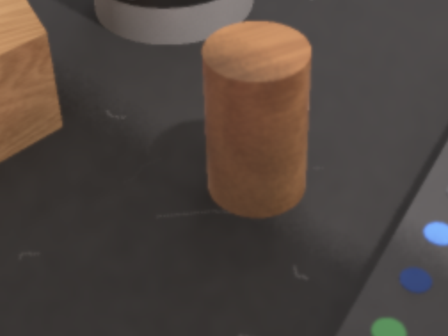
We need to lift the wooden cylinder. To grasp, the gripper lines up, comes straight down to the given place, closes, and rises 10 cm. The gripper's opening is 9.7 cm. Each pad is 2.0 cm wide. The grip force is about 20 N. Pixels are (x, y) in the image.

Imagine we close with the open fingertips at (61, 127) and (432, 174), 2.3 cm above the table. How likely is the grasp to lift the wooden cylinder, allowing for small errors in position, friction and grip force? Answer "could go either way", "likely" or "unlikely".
likely
